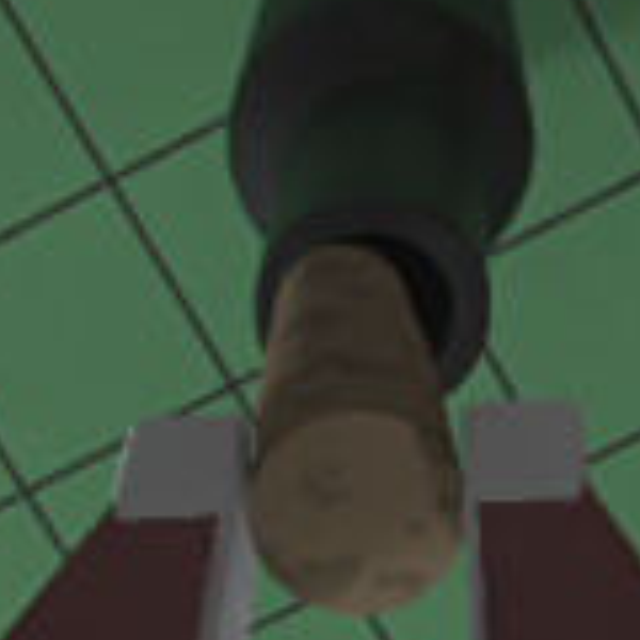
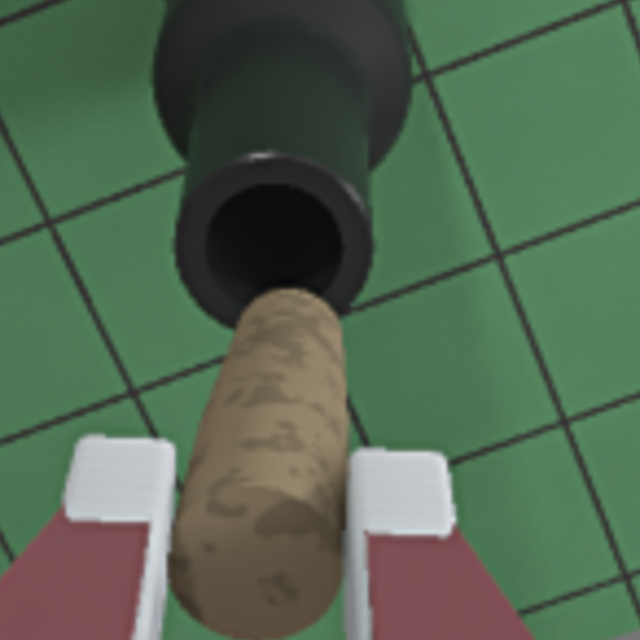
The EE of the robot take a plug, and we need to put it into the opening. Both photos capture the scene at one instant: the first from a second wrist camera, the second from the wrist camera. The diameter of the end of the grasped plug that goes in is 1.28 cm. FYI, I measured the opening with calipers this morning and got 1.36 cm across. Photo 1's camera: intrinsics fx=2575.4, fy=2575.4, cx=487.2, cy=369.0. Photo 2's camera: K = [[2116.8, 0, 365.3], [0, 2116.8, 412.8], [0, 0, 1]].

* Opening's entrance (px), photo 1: (372, 312)
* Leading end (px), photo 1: (342, 306)
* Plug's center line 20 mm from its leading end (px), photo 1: (348, 392)
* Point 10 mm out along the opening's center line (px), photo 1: (370, 351)
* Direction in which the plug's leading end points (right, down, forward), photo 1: [-0.08, -0.32, 0.94]
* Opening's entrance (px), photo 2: (273, 249)
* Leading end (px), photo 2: (289, 338)
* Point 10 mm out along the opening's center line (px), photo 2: (271, 287)
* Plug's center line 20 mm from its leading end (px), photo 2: (274, 432)
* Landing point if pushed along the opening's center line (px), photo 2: (290, 291)
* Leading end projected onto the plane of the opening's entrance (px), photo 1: (346, 262)
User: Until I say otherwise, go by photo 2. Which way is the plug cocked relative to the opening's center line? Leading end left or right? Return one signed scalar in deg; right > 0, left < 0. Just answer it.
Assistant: 3
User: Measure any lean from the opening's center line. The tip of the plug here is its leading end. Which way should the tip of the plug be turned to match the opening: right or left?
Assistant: Left
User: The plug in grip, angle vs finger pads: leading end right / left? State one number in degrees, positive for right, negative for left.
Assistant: 3
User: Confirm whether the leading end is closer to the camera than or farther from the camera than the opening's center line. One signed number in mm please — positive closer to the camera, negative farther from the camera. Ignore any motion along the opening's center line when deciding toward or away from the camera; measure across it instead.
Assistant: -4.4
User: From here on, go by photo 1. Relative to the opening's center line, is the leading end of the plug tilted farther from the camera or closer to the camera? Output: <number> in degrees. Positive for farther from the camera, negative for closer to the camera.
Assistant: 0
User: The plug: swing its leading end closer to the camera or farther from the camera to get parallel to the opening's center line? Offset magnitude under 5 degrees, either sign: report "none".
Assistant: none
